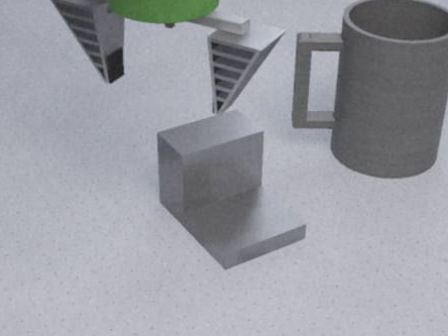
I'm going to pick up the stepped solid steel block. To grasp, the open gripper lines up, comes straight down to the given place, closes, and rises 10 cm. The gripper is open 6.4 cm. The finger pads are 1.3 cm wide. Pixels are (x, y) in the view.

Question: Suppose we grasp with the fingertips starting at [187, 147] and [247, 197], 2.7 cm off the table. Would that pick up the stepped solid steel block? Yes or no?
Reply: Yes
